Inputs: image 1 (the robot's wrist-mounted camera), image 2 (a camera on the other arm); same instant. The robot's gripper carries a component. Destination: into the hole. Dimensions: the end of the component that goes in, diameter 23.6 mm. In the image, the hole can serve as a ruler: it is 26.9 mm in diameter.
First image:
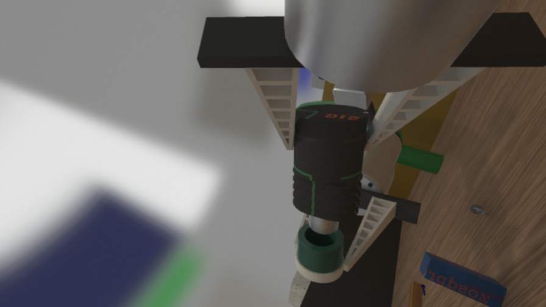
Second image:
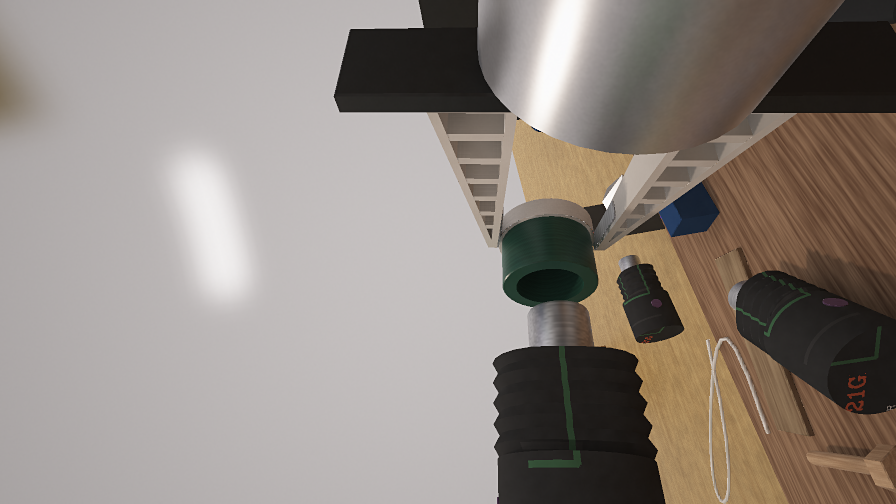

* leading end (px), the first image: (323, 225)
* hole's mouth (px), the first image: (320, 235)
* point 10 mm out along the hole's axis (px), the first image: (321, 225)
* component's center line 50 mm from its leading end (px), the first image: (326, 170)
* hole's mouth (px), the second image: (549, 286)
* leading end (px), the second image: (557, 313)
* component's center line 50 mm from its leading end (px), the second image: (572, 454)
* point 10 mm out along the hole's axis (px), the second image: (551, 308)
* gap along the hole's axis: 11.6 mm
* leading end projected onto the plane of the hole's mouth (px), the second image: (554, 287)
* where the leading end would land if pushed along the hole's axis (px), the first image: (322, 236)
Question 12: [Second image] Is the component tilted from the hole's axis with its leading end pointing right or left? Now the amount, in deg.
left, 0.2°
